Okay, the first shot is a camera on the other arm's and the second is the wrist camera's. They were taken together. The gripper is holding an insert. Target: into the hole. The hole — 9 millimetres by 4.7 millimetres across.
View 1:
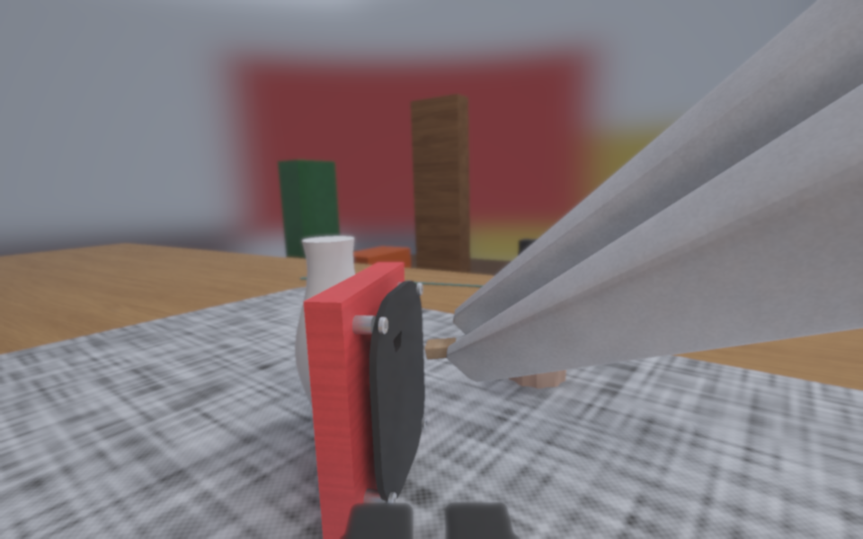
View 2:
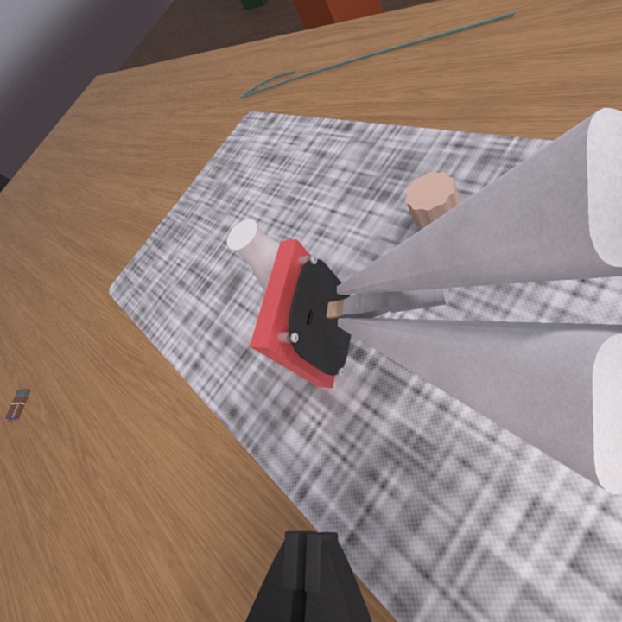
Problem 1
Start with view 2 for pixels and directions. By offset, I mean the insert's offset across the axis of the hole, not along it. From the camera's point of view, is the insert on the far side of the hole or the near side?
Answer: The far side
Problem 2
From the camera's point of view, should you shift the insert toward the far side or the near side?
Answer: The near side
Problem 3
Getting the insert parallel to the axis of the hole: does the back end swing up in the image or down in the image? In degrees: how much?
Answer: down, 7.7°
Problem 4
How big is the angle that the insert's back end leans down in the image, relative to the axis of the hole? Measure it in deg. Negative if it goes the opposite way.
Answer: -7.7
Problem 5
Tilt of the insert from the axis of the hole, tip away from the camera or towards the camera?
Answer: away
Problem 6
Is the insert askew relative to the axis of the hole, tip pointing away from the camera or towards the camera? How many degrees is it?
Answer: away, 2.2°
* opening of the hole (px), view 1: (397, 342)
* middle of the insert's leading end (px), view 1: (426, 350)
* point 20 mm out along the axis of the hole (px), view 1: (464, 345)
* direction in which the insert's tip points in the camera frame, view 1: [-0.99, 0.10, 0.12]
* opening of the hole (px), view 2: (310, 317)
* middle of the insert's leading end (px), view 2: (329, 311)
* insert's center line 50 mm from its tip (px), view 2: (428, 294)
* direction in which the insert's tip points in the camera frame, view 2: [-0.83, 0.15, 0.54]
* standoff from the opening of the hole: 8 mm
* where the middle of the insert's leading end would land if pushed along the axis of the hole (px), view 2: (316, 311)
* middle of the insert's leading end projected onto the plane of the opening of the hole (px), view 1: (403, 349)
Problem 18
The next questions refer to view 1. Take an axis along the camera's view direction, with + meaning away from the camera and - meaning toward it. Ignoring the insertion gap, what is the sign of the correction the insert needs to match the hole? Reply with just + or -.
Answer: -
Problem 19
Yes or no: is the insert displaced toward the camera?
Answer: No
